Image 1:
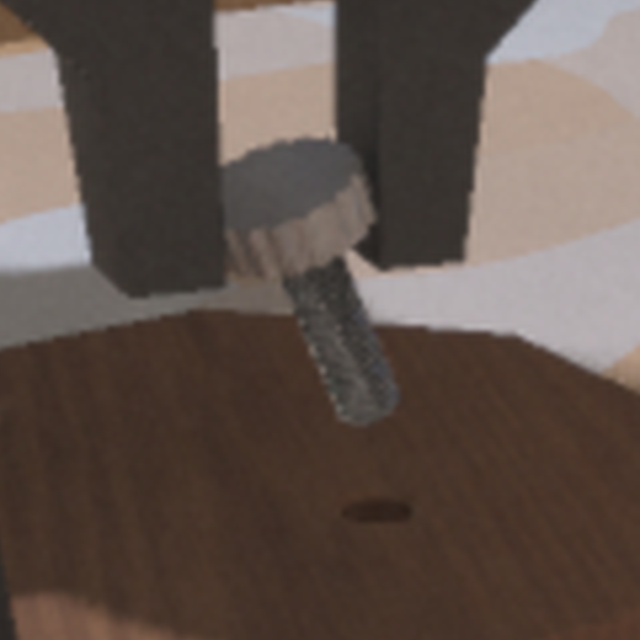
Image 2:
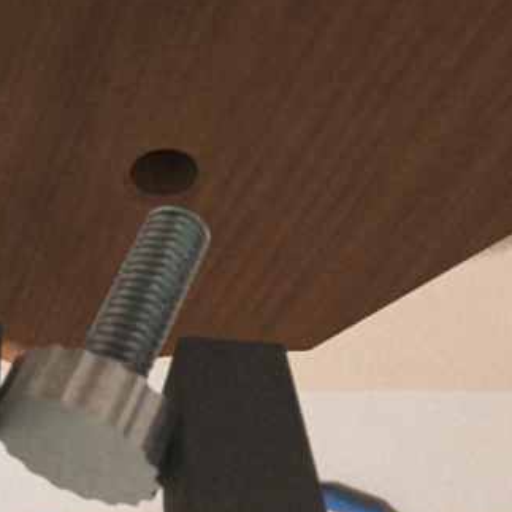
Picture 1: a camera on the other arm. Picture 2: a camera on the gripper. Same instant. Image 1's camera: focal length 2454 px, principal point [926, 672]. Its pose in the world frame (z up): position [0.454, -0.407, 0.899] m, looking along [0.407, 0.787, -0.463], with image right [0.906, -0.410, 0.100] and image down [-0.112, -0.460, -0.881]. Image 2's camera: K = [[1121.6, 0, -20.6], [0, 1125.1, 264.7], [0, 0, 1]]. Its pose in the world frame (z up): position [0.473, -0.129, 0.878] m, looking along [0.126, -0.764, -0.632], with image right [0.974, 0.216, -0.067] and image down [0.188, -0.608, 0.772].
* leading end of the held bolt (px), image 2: [179, 227]
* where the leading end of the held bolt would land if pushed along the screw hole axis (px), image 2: [175, 157]
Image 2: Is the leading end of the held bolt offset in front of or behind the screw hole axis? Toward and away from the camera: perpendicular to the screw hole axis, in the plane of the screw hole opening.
in front
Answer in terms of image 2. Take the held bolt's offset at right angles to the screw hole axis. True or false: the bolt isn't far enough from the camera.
True
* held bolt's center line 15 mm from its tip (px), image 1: [313, 271]
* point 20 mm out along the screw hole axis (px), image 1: [376, 298]
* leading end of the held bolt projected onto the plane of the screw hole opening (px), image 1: [370, 493]
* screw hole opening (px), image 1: [377, 505]
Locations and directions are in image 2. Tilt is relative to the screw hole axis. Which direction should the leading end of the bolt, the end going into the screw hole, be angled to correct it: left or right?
left
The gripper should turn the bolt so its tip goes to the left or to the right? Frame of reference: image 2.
So the tip goes to the left.
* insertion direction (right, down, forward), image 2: [0.07, -0.77, 0.63]
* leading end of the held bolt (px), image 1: [369, 406]
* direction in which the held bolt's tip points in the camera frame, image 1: [0.17, 0.71, 0.68]
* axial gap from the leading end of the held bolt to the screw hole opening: 9 mm
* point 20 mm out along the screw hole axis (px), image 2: [173, 352]
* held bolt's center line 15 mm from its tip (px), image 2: [115, 360]
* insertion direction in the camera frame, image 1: [-0.10, 0.88, 0.46]
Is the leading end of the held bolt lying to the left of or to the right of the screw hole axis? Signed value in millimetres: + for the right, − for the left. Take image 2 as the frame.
+1
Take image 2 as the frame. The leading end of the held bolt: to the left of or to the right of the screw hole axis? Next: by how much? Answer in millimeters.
1 mm right
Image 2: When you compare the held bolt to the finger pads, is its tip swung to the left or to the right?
right
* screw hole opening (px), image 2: [164, 178]
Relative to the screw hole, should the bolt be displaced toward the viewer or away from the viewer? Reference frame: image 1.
Toward the viewer
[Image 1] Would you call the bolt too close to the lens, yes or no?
No
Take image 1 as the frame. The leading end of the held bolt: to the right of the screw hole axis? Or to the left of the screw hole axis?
left
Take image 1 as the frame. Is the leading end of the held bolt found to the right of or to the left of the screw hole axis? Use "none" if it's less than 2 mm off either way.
none
